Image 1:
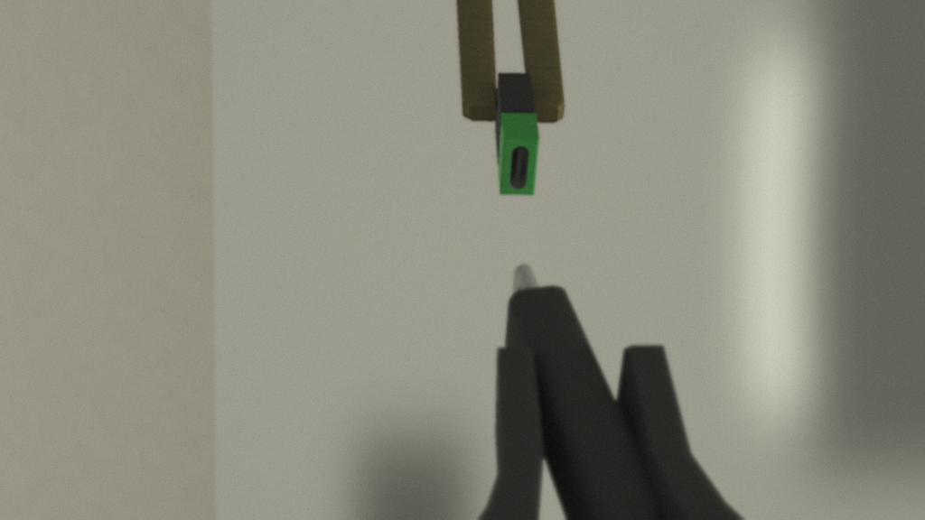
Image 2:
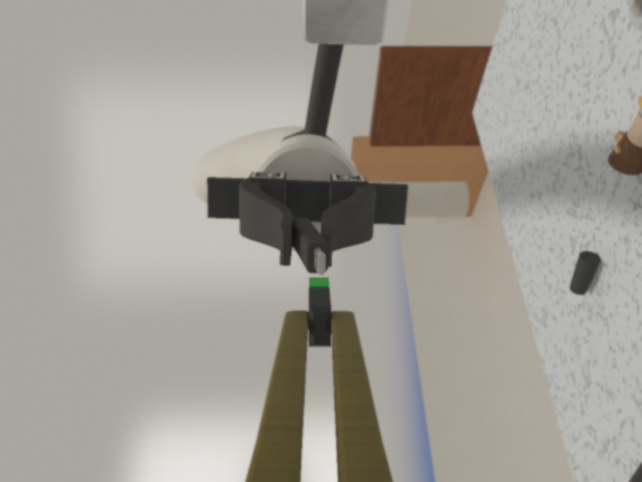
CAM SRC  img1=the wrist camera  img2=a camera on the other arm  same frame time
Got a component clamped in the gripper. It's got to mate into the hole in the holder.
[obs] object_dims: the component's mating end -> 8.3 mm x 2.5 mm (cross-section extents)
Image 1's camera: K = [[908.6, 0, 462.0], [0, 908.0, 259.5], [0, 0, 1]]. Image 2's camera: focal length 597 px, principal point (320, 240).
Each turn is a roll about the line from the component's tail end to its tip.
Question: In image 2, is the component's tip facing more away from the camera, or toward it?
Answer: Toward
